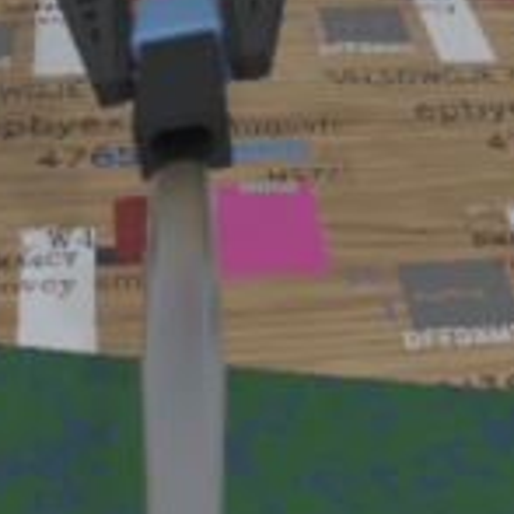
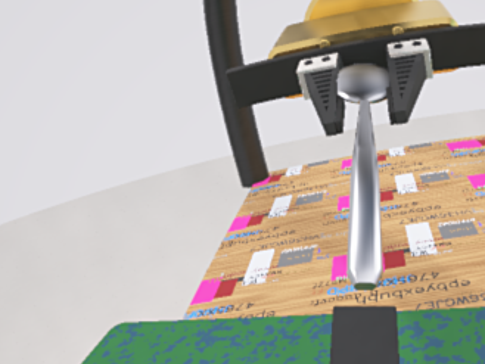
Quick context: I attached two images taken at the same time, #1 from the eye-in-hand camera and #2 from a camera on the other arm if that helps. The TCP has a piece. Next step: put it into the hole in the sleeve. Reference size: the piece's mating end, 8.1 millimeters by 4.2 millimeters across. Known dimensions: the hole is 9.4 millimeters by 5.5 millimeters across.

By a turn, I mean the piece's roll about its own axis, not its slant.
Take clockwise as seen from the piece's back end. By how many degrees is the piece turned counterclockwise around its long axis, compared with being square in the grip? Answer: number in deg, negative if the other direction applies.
11

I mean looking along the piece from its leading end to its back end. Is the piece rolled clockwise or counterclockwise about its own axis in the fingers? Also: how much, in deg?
11 degrees clockwise
